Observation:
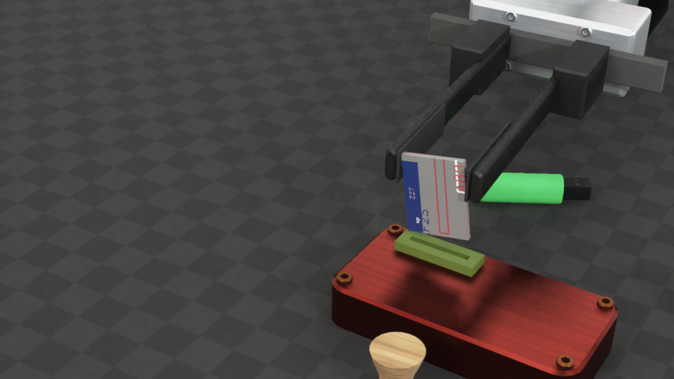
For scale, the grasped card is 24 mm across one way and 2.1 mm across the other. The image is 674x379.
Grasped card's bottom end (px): (438, 234)
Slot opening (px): (439, 247)
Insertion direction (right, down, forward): [-0.02, 0.85, 0.52]
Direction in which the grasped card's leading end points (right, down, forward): [0.10, 0.88, 0.45]
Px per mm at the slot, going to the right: 2.7
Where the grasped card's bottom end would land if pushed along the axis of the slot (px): (437, 251)
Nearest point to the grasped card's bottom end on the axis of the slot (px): (440, 231)
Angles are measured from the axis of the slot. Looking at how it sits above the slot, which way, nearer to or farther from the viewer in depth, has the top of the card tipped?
Away from the viewer
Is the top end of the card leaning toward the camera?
No
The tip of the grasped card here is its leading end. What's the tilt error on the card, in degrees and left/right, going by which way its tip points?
8° right
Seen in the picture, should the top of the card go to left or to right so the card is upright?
right
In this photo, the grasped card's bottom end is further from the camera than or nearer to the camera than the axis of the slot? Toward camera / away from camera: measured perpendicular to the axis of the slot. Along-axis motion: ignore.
Nearer
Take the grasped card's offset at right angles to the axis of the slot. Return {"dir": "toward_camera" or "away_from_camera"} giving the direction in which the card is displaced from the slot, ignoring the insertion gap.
{"dir": "toward_camera"}
